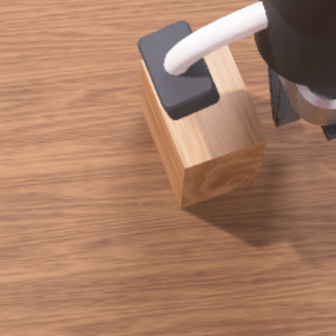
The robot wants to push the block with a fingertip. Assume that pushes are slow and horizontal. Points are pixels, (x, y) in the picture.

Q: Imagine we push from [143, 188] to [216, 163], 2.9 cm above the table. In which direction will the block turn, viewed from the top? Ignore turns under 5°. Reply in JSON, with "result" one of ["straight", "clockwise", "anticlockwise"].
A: {"result": "anticlockwise"}
